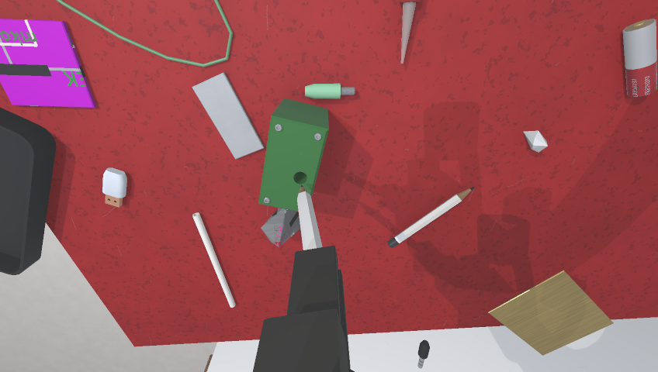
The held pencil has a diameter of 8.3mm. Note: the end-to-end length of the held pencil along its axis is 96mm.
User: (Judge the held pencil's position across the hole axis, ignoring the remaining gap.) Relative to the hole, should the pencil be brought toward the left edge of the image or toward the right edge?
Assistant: It should be brought toward the left edge.
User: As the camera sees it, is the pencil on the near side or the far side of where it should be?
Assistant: the far side
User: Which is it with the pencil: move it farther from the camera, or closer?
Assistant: Move it closer to the camera, 2.3 mm.
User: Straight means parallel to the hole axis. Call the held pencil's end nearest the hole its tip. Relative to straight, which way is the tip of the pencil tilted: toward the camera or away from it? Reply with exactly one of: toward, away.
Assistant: away
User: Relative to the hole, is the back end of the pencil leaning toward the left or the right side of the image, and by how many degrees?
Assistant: Toward the right side, 8 degrees
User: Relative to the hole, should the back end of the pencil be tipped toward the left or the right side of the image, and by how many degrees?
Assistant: Toward the left side, 8 degrees
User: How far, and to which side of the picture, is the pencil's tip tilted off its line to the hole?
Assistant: 8° to the left
